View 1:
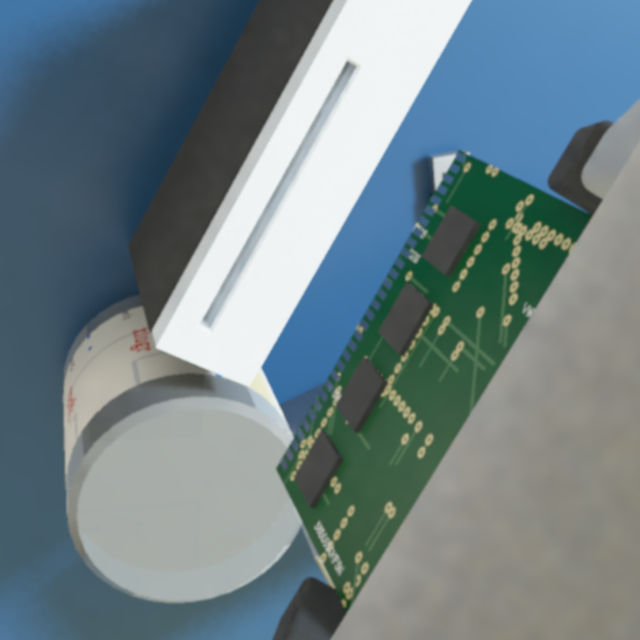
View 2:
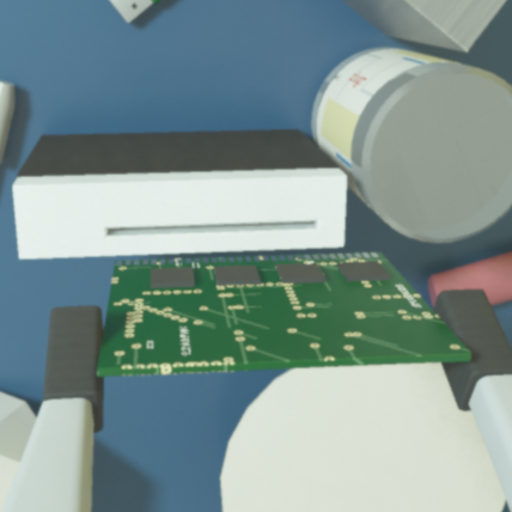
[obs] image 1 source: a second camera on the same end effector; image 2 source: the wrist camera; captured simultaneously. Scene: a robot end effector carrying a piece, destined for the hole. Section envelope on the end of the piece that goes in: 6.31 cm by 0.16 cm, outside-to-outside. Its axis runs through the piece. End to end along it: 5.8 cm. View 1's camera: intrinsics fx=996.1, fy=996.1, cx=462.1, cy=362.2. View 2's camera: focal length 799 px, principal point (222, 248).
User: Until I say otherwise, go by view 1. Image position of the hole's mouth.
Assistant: (276, 199)
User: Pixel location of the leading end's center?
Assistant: (368, 314)
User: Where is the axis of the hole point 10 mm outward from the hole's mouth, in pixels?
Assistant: (286, 210)
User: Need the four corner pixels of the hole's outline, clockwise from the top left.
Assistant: (346, 60), (357, 67), (210, 330), (199, 325)
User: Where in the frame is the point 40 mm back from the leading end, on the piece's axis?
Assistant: (458, 411)
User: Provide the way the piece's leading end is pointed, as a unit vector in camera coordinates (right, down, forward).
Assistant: [-0.39, -0.37, 0.85]
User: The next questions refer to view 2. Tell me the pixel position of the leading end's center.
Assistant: (249, 259)
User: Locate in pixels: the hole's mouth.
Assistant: (213, 229)
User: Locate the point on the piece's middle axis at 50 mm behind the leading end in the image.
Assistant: (280, 344)
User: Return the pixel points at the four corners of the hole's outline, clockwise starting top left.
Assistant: (106, 228), (317, 221), (317, 229), (107, 237)
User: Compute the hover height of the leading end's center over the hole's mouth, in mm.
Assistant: 52.4 mm
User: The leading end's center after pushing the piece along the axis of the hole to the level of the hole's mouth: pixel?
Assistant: (226, 202)
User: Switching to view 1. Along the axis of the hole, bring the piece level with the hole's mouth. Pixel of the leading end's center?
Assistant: (301, 232)
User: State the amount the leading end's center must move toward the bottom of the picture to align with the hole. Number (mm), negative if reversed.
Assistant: -7.7
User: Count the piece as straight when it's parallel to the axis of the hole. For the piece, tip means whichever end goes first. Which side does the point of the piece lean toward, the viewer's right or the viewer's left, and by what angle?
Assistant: The viewer's left, 2°
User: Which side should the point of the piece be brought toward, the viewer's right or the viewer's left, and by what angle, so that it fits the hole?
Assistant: The viewer's right, 2°
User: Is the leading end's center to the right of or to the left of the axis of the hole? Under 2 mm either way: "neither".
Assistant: Right
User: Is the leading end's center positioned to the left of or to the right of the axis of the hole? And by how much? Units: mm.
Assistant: Right, 4.8 mm
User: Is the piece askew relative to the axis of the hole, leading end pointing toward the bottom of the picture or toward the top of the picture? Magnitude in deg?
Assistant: 0 degrees
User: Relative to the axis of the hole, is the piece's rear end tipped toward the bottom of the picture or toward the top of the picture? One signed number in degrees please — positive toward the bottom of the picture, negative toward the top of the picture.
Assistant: 0
